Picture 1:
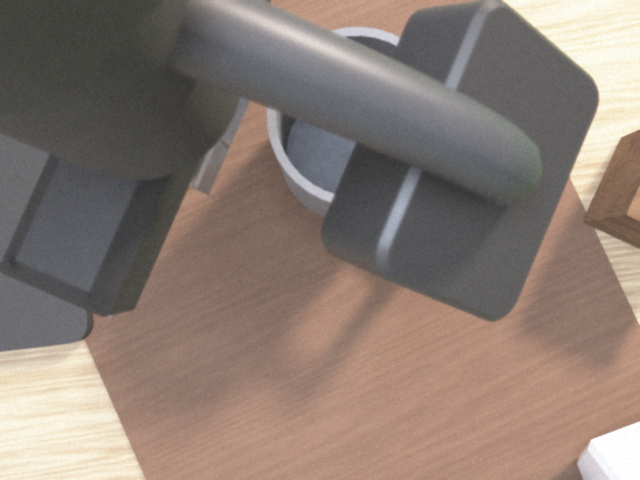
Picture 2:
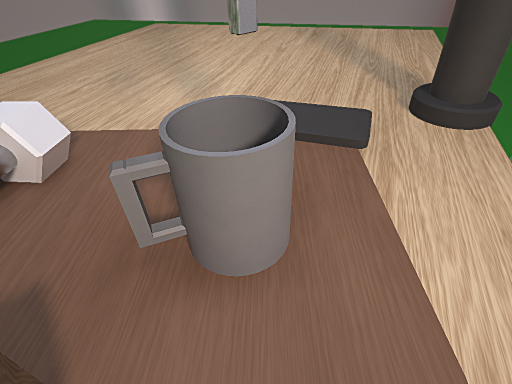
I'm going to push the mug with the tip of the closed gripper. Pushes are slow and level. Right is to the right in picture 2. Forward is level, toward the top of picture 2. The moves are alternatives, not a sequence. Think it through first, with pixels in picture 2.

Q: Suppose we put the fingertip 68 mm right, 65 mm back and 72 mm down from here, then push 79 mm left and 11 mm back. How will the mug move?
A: Center of mass: [225, 195]
Path: [364, 190] to [226, 206]
Looking along the push, its line passes 19 mm left of the center of mass.
Pushing on the left turns it clockwise.
Answer: It slides, and turns clockwise by about 35° (seen from above).

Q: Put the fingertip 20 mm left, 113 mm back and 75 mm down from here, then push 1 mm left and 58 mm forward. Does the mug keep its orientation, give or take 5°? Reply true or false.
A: Center of mass: [225, 195]
Path: [202, 262] to [214, 185]
Looking along the push, its line passes 7 mm left of the center of mass.
Pushing on the left turns it clockwise.
Answer: false

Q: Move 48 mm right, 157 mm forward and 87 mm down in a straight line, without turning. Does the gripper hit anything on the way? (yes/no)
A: Path of the gripper's tip: [243, 32] to [291, 84]
Height above the table: 117 mm to 30 mm
Nothing is in the way.
Answer: no
